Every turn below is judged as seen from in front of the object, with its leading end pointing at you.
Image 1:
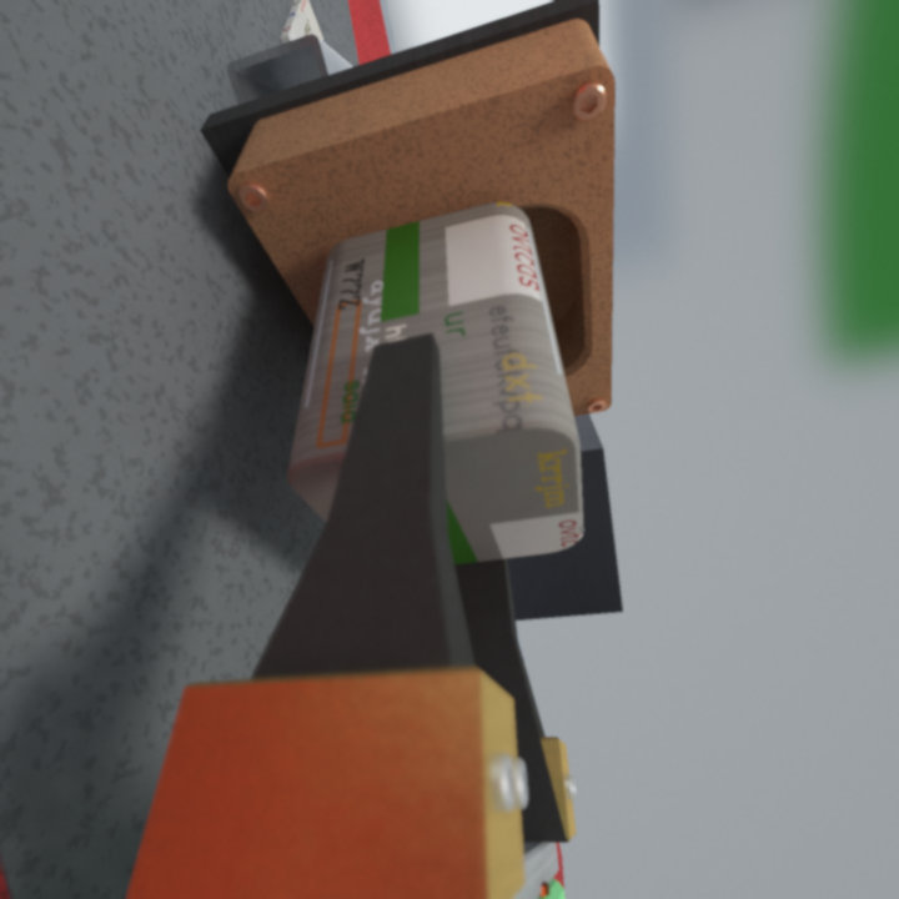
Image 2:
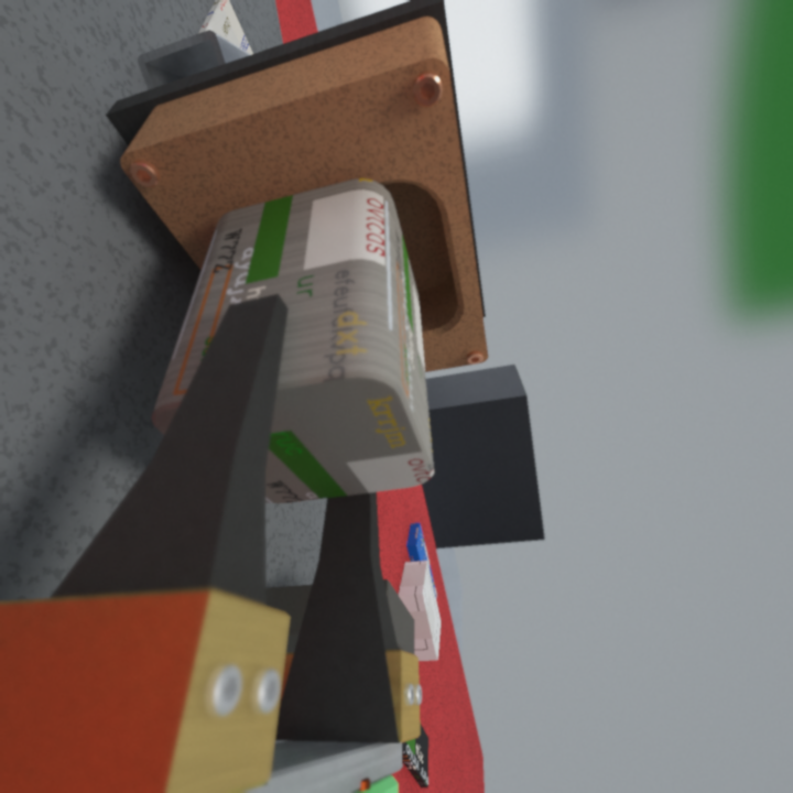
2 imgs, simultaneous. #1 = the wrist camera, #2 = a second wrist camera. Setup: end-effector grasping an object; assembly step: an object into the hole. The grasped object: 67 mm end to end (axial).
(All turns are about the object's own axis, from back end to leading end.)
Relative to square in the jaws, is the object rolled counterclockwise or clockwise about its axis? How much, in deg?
counterclockwise, 2.2°
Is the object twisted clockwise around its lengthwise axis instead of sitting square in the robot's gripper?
no
